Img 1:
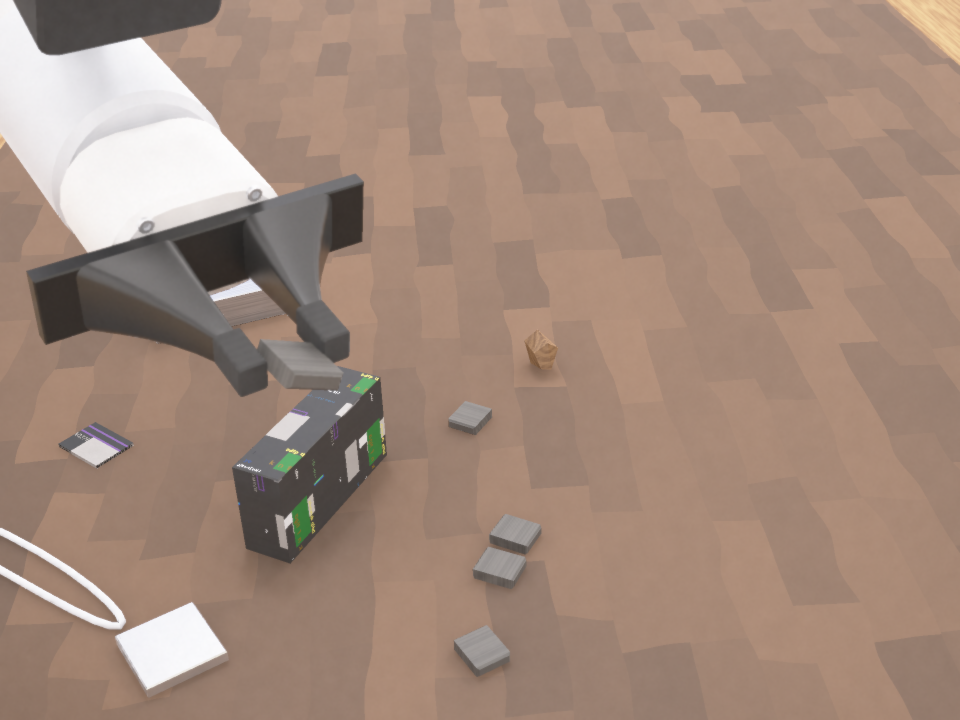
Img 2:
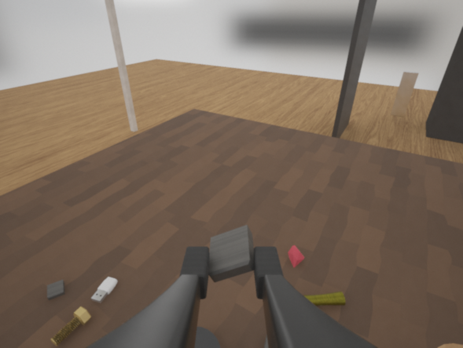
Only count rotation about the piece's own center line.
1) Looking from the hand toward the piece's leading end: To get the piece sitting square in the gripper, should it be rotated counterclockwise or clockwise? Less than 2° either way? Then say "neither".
clockwise
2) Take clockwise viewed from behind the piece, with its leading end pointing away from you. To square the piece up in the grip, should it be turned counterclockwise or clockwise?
clockwise
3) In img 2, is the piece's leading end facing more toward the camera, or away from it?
away
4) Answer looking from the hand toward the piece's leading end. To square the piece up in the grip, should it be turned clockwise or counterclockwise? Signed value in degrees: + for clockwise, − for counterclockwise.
24.7
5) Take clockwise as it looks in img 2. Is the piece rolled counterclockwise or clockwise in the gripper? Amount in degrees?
counterclockwise, 24.7°
